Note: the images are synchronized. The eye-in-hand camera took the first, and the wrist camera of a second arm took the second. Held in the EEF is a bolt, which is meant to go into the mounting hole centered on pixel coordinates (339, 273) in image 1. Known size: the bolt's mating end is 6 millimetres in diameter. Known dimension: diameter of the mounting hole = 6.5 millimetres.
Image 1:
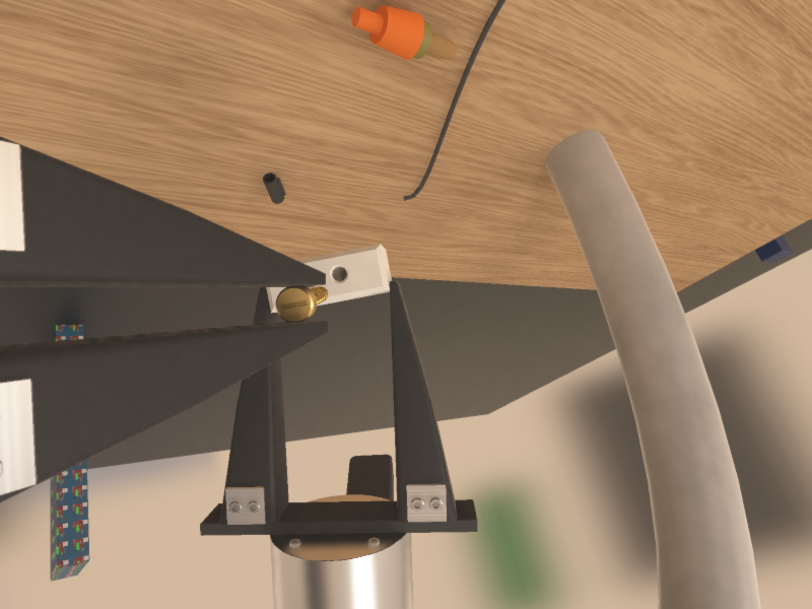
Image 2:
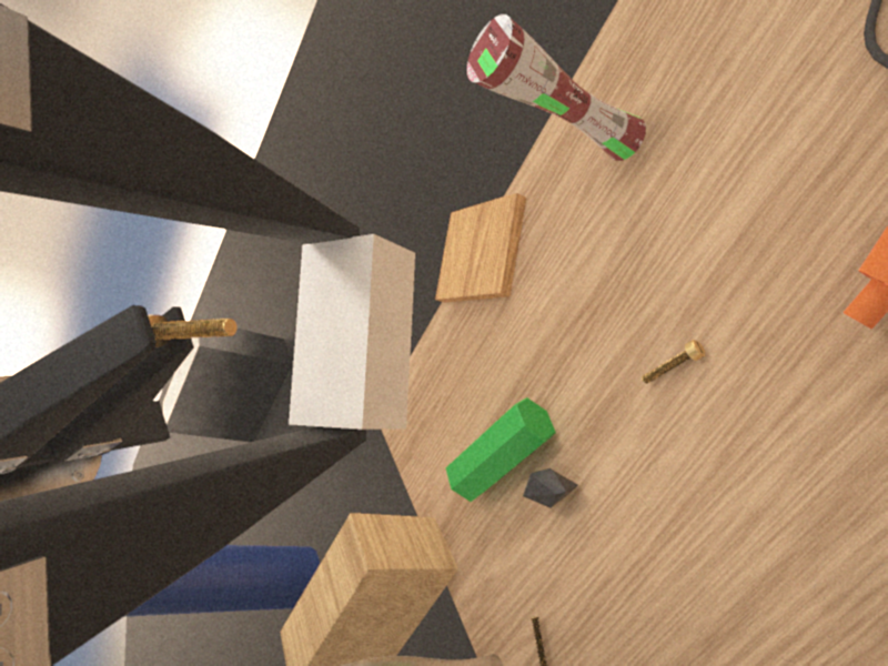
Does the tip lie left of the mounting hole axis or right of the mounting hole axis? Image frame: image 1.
Left

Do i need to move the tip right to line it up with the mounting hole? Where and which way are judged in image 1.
Yes

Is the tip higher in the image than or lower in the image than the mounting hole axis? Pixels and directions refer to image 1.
Lower

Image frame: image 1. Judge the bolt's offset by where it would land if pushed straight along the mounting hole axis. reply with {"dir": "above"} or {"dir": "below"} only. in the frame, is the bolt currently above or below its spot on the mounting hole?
{"dir": "below"}

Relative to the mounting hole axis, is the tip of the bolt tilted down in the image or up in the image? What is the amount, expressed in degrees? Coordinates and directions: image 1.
Up, 5.2°

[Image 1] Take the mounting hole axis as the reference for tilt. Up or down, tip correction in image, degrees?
Down 5.2°

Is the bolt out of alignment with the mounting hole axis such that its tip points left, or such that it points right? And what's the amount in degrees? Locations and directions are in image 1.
Left, 0.4°

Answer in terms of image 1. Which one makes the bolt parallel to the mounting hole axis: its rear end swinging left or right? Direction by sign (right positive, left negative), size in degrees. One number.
-0.4
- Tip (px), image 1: (320, 293)
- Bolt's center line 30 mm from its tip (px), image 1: (301, 301)
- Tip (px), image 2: (230, 327)
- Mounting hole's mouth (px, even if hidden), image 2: (318, 316)
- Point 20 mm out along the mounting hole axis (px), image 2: (272, 319)
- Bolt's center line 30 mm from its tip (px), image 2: (165, 330)
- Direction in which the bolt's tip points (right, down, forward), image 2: [0.90, -0.03, -0.43]
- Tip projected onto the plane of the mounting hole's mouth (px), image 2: (297, 323)
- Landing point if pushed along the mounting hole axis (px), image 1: (335, 294)

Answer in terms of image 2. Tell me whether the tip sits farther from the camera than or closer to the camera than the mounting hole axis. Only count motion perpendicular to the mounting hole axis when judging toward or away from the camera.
Closer

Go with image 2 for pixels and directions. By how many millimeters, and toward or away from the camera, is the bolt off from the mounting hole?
8.8 mm toward the camera.
